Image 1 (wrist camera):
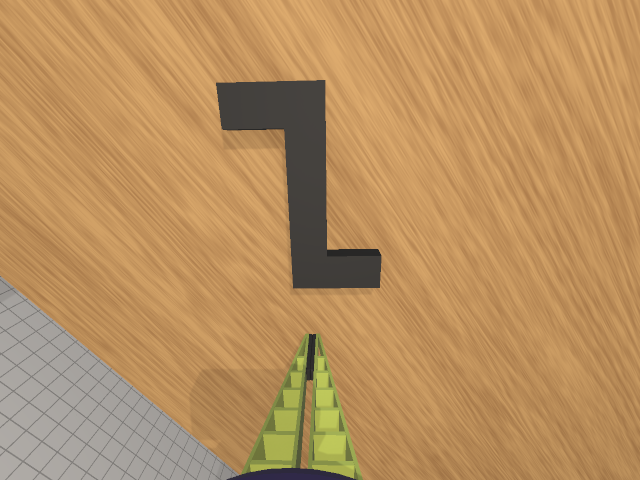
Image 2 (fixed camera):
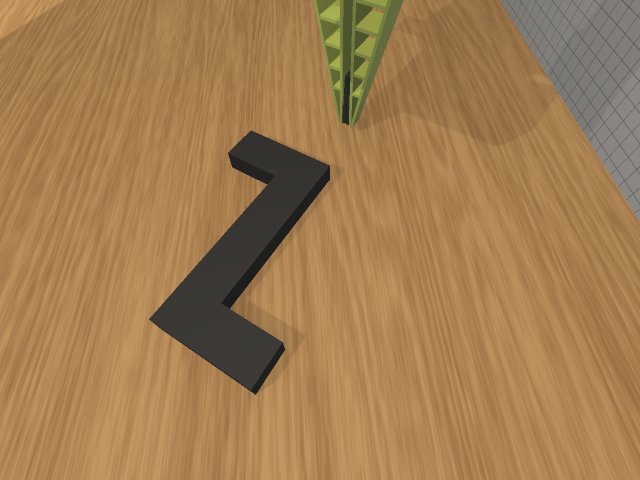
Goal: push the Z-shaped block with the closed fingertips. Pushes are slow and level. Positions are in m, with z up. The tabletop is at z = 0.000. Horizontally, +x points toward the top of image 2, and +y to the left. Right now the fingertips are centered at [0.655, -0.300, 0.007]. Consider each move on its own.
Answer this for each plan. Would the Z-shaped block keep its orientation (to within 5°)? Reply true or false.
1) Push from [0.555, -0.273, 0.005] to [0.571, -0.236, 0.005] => false
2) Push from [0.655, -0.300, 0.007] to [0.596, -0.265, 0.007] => true
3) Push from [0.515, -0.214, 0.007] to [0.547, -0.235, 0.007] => true
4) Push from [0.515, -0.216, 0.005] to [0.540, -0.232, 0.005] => true
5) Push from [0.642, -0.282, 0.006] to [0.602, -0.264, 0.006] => true
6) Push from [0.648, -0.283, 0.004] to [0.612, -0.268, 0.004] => true
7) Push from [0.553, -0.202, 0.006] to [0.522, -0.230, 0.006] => false
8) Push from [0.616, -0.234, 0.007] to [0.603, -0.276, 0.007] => false
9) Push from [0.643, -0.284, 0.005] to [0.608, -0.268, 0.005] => true
